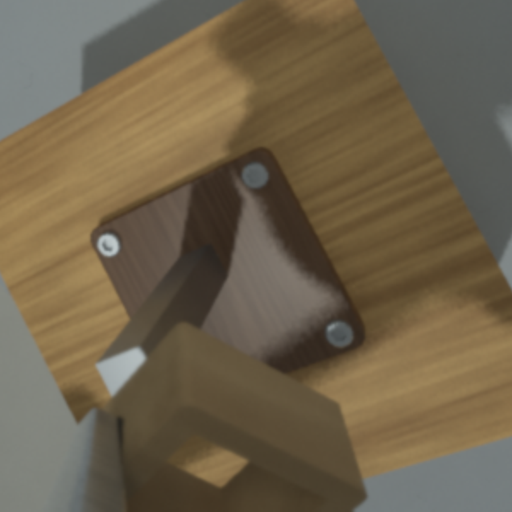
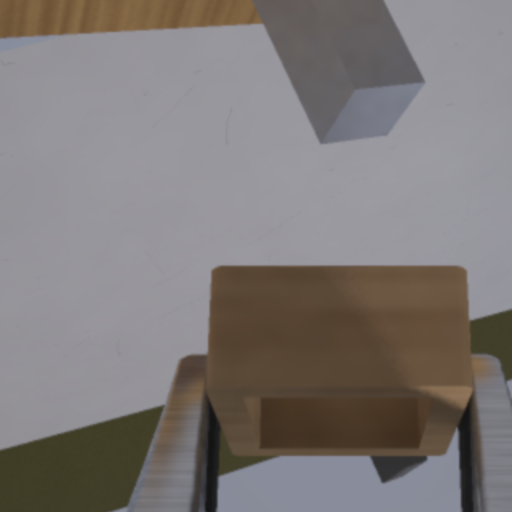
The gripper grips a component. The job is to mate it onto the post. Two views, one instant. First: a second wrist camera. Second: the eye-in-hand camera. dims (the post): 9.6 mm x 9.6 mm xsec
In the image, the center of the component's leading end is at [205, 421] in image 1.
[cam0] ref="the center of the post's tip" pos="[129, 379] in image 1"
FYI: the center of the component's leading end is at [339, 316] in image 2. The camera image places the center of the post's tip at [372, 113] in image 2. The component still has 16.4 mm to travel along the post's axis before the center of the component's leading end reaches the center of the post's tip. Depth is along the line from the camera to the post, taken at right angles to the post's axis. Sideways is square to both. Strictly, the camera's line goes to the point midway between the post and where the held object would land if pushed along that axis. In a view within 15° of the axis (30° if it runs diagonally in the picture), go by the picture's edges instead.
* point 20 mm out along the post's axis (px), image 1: [87, 444]
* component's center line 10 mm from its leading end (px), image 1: [210, 484]
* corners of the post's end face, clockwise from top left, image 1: [95, 364], [139, 346], [165, 395], [120, 412]
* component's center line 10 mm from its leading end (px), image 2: [339, 393]
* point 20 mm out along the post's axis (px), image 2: [447, 266]
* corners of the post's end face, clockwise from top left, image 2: [355, 89], [425, 82], [387, 135], [320, 144]
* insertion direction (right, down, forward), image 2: [-0.40, -0.89, 0.20]
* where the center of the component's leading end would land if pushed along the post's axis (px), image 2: [287, 203]
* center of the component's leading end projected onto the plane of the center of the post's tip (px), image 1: [226, 369]
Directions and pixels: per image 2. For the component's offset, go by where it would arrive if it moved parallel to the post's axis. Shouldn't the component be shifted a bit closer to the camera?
Yes
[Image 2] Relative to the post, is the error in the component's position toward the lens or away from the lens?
Away from the lens
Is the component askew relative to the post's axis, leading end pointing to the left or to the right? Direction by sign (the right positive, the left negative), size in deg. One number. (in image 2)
22
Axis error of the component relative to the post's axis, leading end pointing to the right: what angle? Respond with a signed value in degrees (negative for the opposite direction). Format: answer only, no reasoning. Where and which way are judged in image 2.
22
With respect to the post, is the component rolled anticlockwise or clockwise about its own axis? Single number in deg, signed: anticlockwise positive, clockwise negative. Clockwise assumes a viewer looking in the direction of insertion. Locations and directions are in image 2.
25
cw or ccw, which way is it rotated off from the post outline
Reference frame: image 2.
ccw
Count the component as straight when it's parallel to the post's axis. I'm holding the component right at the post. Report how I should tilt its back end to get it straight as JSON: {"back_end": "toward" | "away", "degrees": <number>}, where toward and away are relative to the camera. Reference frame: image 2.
{"back_end": "away", "degrees": 11}
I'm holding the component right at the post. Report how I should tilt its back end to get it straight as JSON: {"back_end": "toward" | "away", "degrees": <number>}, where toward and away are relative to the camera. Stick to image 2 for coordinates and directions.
{"back_end": "away", "degrees": 11}
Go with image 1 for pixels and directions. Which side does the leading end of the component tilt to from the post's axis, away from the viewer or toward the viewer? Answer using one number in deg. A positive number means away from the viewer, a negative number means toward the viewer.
-10
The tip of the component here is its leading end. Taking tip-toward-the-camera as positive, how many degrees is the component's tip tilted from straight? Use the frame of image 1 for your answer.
10 degrees
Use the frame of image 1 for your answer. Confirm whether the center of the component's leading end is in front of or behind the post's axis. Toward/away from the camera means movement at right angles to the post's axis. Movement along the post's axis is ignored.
in front
